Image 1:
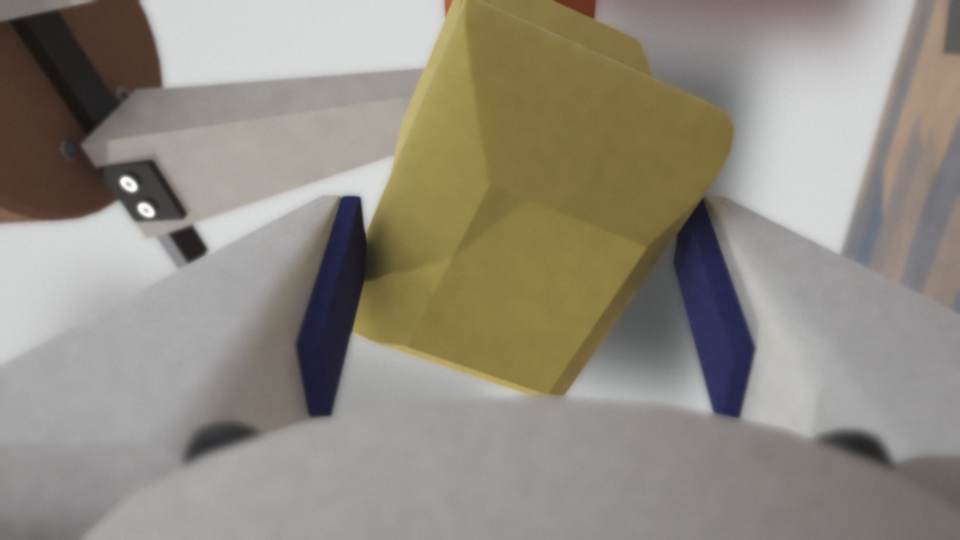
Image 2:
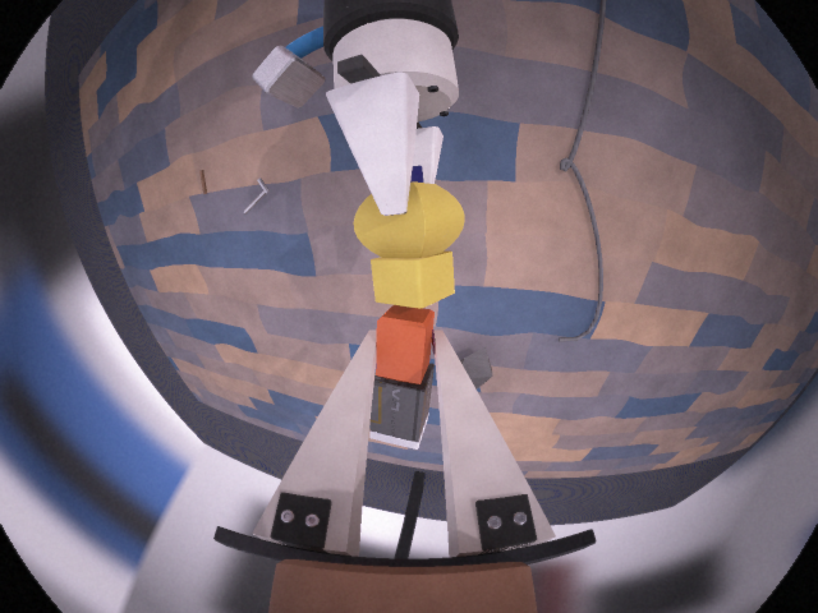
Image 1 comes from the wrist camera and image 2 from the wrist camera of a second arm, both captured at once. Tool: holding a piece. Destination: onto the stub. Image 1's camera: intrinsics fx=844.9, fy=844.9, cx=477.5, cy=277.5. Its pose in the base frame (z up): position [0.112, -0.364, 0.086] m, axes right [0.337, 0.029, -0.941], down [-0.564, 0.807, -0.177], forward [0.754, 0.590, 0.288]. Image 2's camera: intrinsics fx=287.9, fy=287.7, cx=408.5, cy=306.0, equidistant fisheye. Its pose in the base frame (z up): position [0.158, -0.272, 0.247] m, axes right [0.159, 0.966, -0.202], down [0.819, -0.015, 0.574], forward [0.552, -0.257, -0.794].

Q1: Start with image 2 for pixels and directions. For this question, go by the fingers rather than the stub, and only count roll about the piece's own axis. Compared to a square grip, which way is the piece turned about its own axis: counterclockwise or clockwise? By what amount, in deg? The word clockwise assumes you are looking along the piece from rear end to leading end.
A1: 24° clockwise
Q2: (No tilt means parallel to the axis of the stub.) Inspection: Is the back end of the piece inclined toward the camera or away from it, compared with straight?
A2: The back end is inclined 2° away from the camera.
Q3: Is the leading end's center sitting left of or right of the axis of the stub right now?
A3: Right
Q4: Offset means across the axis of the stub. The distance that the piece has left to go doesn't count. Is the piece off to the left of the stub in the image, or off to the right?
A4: It's off to the right.
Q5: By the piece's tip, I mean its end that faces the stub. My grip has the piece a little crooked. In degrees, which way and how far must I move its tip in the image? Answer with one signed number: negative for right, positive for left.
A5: 9°
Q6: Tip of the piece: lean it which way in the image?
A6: Left
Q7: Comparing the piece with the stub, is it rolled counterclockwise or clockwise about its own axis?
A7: Clockwise
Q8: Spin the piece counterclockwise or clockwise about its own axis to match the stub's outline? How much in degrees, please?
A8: 24° counterclockwise
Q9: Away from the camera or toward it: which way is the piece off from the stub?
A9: toward
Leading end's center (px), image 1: [518, 89]
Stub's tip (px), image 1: [519, 39]
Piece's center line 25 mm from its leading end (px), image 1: [519, 161]
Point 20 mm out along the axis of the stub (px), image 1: [519, 106]
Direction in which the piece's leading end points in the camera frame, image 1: [0.03, -0.59, 0.81]
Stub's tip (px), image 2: [407, 312]
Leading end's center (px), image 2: [415, 297]
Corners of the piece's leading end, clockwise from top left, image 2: [373, 302], [411, 288], [456, 292], [421, 309]
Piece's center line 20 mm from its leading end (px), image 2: [412, 259]
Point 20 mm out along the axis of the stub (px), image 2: [410, 276]
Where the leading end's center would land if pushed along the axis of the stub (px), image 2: [414, 314]
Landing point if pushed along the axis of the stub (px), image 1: [518, 59]
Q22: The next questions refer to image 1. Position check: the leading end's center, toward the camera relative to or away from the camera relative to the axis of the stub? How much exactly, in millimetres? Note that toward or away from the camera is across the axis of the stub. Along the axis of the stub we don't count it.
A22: 4 mm away
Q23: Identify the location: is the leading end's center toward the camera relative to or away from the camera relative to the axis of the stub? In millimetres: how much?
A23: 4 mm away
